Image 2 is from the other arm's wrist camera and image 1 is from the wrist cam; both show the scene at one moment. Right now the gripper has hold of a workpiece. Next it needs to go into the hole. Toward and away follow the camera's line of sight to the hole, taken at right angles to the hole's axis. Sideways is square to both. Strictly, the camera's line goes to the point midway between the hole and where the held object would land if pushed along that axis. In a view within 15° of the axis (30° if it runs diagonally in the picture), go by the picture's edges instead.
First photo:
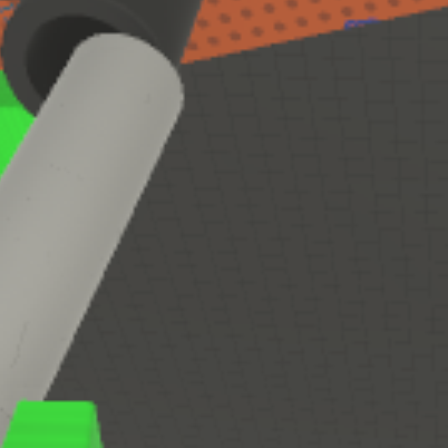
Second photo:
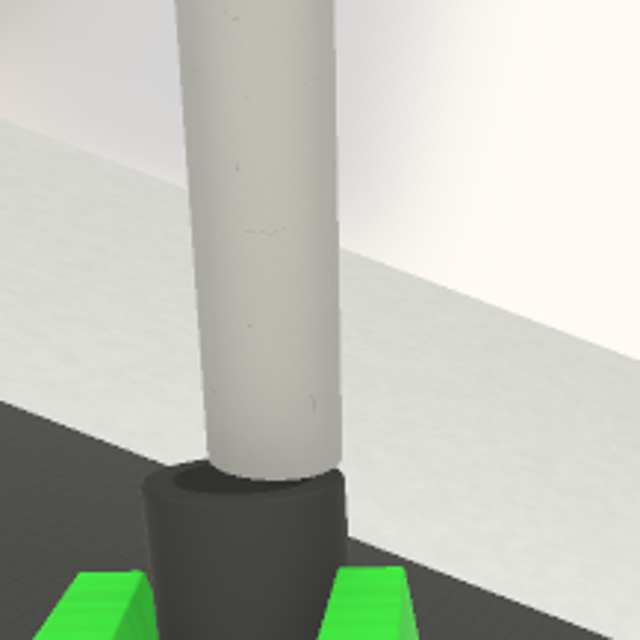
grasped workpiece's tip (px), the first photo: (126, 84)
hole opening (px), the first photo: (85, 70)
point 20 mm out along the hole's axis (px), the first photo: (49, 150)
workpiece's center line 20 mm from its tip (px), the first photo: (76, 179)
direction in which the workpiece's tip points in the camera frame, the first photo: [0.14, -0.74, 0.65]
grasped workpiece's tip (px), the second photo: (276, 454)
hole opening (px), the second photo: (244, 476)
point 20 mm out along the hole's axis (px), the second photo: (227, 293)
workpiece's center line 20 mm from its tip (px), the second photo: (268, 282)
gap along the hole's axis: 1.4 mm
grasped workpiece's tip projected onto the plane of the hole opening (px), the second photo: (276, 466)
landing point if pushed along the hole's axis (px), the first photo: (128, 79)
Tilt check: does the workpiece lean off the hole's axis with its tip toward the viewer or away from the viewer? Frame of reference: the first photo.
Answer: toward
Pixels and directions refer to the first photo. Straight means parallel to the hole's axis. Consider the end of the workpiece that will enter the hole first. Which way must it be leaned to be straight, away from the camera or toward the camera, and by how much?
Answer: Away from the camera, 9°
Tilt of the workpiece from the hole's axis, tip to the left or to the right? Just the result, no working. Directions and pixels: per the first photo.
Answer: right
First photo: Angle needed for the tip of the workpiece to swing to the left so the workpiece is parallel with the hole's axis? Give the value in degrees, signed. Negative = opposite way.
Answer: 3
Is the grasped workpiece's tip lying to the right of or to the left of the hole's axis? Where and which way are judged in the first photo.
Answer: right
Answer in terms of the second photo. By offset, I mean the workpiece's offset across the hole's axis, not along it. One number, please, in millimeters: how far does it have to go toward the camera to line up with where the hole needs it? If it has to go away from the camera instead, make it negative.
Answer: +4.2 mm
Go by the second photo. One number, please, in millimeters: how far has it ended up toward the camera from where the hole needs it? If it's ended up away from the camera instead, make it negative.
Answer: -4.2 mm
